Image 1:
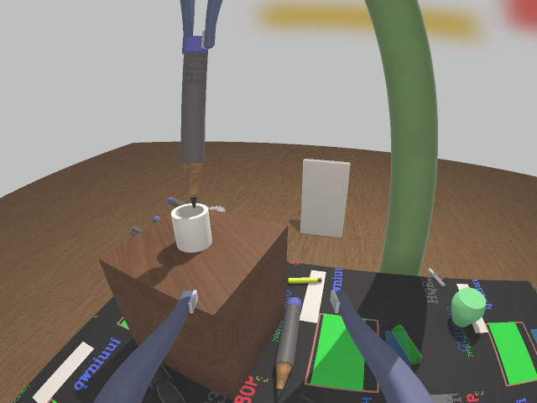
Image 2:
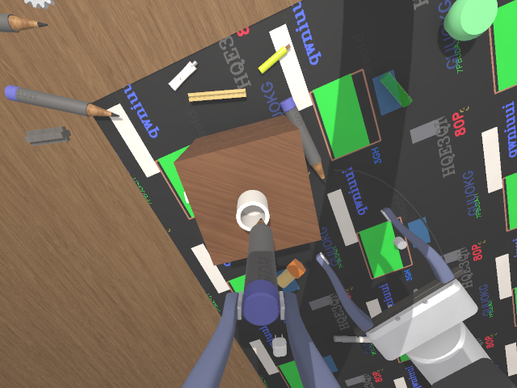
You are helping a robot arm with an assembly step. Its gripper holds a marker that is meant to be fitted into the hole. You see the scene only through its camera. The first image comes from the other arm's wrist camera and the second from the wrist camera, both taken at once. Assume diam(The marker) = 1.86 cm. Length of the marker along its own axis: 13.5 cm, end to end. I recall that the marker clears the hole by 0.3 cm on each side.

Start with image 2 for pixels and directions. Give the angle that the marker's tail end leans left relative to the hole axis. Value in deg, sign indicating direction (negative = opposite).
2
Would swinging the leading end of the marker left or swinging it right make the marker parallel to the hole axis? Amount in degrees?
2° left
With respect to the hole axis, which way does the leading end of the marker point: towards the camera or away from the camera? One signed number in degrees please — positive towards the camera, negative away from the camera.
-8
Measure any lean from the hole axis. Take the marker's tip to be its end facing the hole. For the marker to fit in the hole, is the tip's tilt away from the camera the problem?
Yes
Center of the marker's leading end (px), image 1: (194, 207)
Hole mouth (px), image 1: (189, 210)
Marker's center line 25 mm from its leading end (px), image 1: (193, 177)
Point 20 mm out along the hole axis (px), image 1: (186, 188)
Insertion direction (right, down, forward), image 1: [0.02, 0.91, 0.41]
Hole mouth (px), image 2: (252, 216)
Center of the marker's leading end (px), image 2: (261, 219)
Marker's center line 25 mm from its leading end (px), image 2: (261, 228)
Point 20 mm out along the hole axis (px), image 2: (253, 226)
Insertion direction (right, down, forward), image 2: [-0.04, -0.38, 0.92]
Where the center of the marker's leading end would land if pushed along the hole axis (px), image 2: (260, 216)
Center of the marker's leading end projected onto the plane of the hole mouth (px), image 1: (194, 213)
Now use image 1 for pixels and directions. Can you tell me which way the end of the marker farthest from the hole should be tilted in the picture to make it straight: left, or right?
Left
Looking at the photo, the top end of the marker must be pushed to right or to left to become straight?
left
